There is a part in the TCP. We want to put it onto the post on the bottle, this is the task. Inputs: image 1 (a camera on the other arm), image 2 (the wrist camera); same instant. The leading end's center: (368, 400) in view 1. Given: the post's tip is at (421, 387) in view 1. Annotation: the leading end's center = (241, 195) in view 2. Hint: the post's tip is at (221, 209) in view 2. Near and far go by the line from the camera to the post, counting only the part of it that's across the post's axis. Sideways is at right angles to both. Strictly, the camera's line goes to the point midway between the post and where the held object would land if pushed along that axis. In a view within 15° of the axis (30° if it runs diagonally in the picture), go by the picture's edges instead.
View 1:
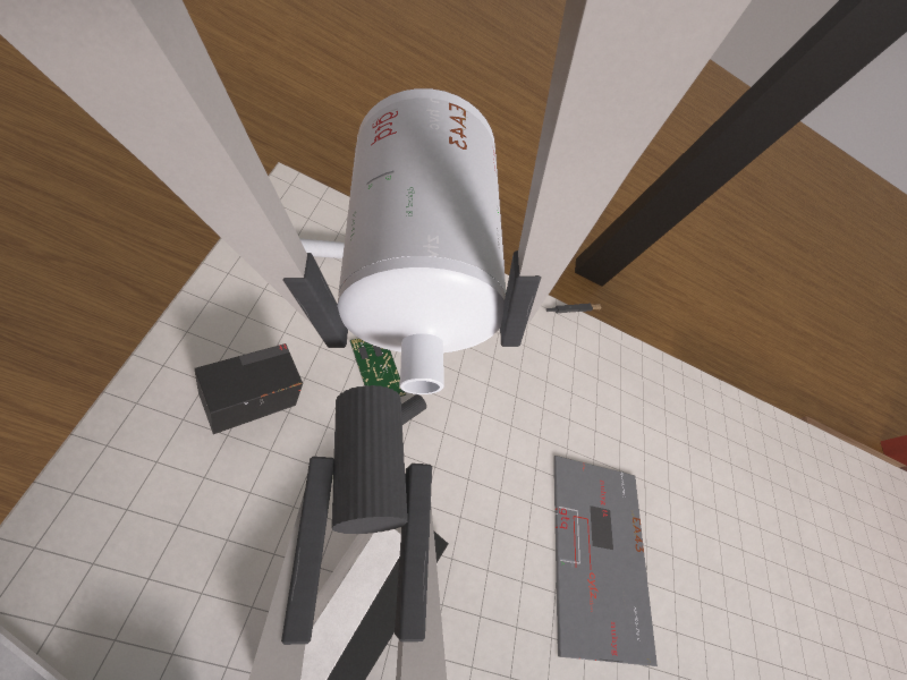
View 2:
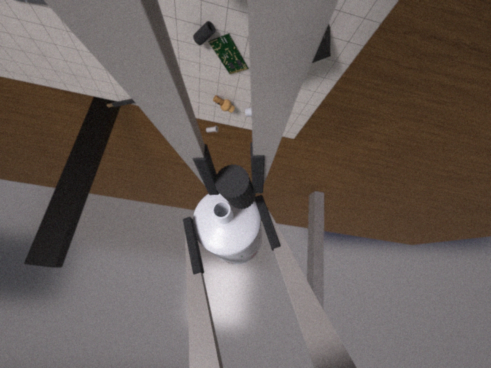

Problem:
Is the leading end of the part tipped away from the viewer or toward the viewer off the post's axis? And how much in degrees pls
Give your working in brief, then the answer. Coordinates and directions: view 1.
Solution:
If it were straight, the part would be seen about 72° from end-on
It's seen about 64° from end-on
Its rear end leans 72 - 64 = 8° toward the viewer, so its leading end points away from the viewer
Answer: 8° away
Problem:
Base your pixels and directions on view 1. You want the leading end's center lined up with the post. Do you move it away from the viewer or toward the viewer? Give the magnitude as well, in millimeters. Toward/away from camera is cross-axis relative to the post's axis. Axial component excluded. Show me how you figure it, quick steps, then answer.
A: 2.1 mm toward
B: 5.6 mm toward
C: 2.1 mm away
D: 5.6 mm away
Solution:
View 1: leading end at (368, 400), post at (421, 387)
View 2: leading end at (241, 195), post at (221, 209)
Let g be the gap along the axis, d the offset away from view 1's camera, and s the offset to the right in view 1
s ≈ -12.6 mm
In view 1 it looks 3.4 mm out along the axis: 0.94 g + 0.35 d + 0.02 s = 3.4
In view 2 it looks 1.5 mm out along the axis: 0.35 g + 0.88 d + 0.32 s = 1.5
Solving: g = 1.8 mm, d = 5.6 mm
Answer: B
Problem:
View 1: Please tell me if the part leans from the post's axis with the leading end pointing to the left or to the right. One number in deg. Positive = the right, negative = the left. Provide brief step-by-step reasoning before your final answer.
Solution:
Leading end at (368, 400)
20 mm back along its center line: (369, 481)
If it were straight, that would be at (362, 484)
The difference has a component of 7.8 px to the right
At about 4.53 px/mm, that's 7.8 / 4.53 = 1.7 mm
Its rear end leans asin(1.7 / 20) = 5° that way, so its leading end points to the left
Answer: -5
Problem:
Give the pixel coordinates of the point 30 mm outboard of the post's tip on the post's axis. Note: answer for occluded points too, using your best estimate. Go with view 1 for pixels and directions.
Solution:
(418, 521)
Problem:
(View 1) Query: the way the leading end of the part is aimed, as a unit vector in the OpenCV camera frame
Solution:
[-0.11, -0.83, 0.54]
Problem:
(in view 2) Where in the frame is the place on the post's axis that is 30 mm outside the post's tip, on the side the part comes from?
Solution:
(210, 188)
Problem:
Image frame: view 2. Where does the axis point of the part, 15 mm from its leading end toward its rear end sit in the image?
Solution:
(237, 188)
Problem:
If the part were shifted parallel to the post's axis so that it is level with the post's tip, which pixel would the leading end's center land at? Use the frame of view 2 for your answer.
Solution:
(242, 196)
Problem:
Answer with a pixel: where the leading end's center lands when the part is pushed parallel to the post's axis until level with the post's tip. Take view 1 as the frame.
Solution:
(369, 393)
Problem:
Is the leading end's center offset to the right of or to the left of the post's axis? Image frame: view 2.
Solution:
Right
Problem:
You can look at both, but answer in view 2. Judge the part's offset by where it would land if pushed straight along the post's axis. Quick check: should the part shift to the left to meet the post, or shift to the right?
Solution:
It should shift to the left.
